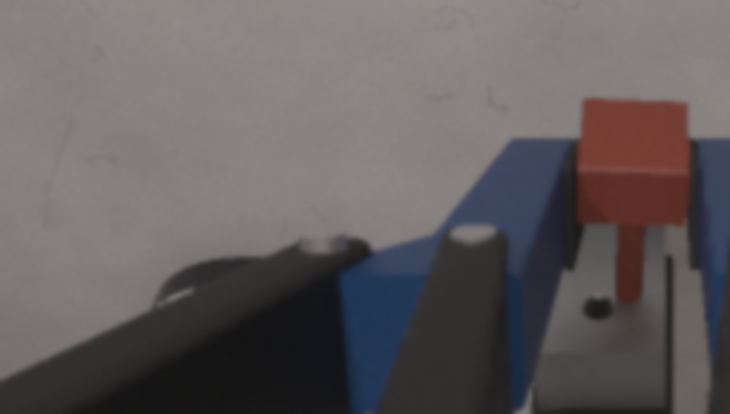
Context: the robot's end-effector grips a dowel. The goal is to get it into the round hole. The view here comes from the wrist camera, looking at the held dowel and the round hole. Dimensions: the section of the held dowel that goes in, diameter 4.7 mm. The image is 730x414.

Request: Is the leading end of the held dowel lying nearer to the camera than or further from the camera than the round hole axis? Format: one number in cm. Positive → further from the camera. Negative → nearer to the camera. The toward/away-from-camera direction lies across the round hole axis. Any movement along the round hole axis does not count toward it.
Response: 0.21
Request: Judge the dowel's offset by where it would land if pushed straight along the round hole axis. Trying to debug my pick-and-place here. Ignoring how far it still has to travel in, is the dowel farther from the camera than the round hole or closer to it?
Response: Farther
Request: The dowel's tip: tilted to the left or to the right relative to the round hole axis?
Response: left
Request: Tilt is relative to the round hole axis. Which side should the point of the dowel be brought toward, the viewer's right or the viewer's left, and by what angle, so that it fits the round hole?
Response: The viewer's right, 3°
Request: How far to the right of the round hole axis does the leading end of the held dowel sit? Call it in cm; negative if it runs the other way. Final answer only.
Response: 0.52
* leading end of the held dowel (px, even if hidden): (628, 295)
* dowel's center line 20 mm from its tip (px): (631, 212)
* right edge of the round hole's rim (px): (613, 306)
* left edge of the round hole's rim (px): (583, 308)
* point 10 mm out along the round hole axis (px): (595, 268)
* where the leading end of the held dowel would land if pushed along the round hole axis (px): (628, 296)
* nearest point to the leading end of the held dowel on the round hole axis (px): (598, 306)
